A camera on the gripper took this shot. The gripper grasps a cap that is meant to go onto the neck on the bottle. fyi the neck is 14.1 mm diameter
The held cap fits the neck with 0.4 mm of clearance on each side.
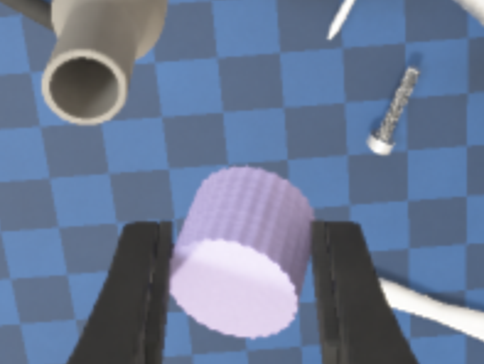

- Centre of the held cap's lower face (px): (255, 214)
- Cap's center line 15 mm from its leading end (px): (231, 287)
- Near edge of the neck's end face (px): (87, 50)
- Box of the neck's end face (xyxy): [41, 50, 127, 125]
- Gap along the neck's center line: 5.5 mm
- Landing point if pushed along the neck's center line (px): (254, 193)

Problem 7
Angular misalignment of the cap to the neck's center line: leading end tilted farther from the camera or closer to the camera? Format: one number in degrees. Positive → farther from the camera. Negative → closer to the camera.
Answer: -10

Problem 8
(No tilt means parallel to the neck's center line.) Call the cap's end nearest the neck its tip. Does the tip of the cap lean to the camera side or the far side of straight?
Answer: It leans to the camera side, by 10°.

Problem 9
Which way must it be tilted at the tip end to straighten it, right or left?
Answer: left

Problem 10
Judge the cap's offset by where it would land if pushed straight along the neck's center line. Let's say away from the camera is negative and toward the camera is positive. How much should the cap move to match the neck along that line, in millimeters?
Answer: +17.2 mm
